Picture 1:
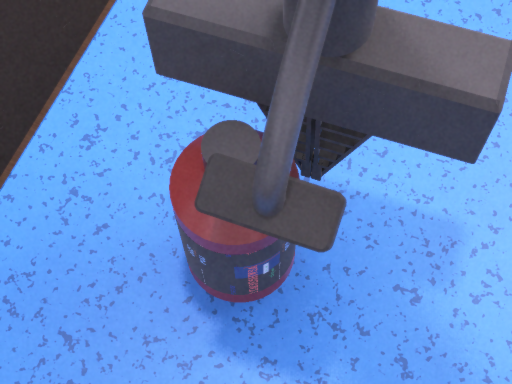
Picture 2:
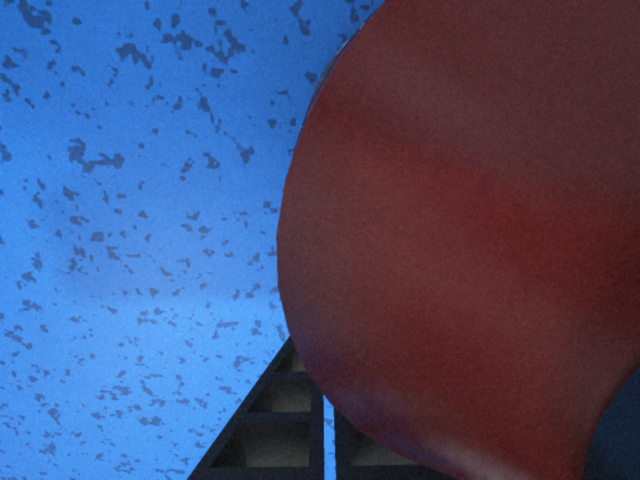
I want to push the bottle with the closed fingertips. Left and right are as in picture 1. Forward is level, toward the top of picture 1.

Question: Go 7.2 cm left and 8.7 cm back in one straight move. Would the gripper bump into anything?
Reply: Yes
